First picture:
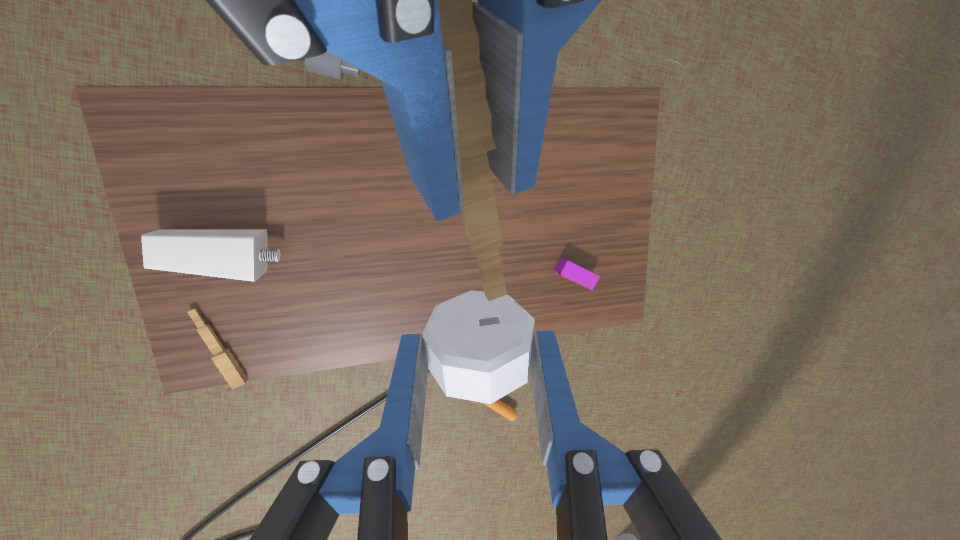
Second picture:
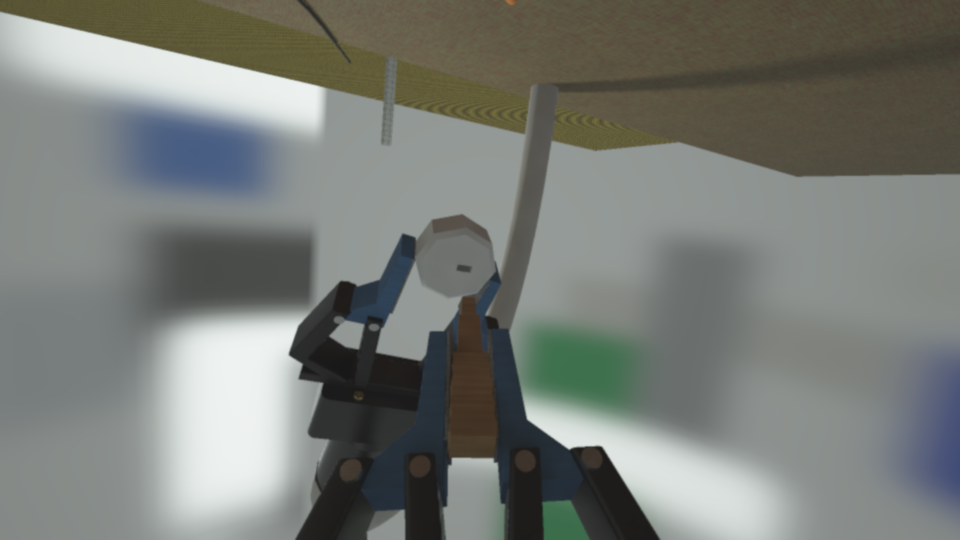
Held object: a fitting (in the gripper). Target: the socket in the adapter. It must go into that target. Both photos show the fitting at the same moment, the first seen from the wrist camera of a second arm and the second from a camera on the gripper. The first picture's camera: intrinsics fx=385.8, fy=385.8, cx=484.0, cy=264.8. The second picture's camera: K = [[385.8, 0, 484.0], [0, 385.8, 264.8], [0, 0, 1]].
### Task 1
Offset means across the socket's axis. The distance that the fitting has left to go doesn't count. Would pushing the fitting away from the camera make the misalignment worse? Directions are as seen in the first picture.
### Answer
No
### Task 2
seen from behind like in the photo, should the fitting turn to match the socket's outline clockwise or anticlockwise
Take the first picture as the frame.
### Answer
clockwise
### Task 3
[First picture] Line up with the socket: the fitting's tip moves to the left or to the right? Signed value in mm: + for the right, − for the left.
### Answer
-2.1
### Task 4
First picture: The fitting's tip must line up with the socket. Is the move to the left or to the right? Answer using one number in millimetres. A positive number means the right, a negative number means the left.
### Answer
-2.1
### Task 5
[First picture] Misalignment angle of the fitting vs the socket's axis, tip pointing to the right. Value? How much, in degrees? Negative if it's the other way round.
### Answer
8.7
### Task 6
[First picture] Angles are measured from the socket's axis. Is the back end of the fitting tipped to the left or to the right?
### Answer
left
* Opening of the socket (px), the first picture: (489, 320)
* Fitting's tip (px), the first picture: (496, 296)
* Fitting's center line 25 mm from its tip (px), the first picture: (479, 213)
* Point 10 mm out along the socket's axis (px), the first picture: (488, 295)
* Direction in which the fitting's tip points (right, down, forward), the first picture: [0.18, 0.83, 0.53]
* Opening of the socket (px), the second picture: (464, 268)
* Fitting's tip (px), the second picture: (468, 299)
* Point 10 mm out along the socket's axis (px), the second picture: (467, 281)
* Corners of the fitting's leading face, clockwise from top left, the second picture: (462, 296), (474, 297), (474, 301), (461, 300)
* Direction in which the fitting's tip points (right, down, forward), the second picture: [-0.05, -0.40, 0.92]
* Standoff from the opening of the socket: 14.1 mm
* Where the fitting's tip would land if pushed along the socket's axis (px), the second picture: (464, 279)
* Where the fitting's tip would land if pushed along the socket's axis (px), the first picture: (496, 332)
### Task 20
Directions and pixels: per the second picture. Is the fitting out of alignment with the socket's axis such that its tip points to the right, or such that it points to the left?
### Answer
Right
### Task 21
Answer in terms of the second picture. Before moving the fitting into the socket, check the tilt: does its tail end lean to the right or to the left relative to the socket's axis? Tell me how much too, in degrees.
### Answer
5.1° left
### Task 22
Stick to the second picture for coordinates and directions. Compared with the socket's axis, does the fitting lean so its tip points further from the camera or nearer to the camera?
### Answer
Further
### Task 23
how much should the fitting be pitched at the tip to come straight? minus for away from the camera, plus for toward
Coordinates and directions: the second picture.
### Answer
+7.9°
